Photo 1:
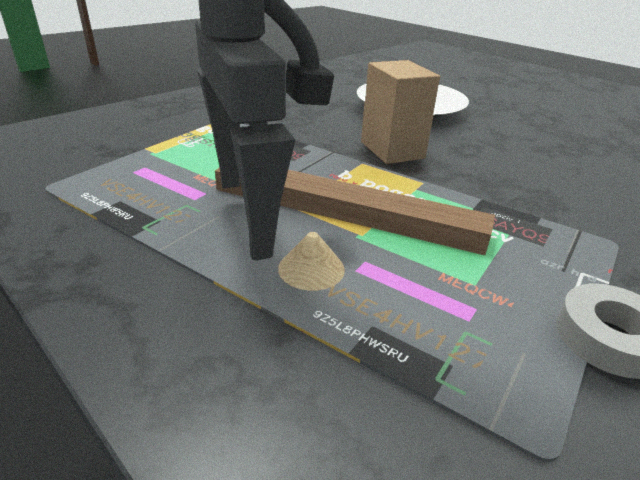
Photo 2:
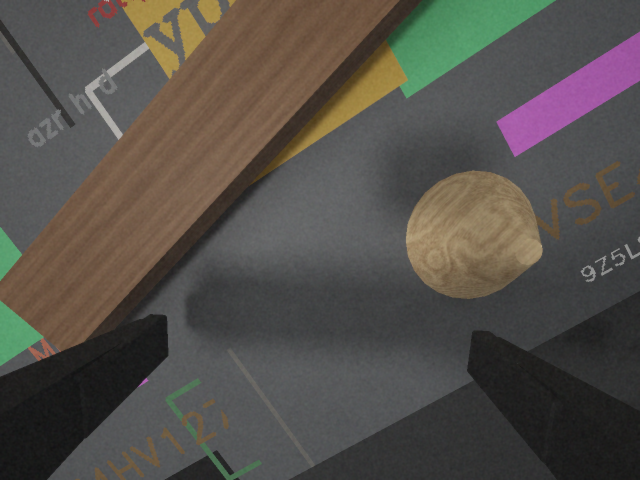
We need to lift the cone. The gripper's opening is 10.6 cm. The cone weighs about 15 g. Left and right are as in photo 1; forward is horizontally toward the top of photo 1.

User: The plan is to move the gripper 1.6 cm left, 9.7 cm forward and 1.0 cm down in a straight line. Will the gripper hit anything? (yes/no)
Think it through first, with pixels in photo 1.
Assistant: Path of the gripper's tip: [244, 217] to [242, 174]
Height above the table: 1.9 cm to 0.9 cm
After 1.0 cm, a finger hits the bar at [236, 175].
Answer: yes
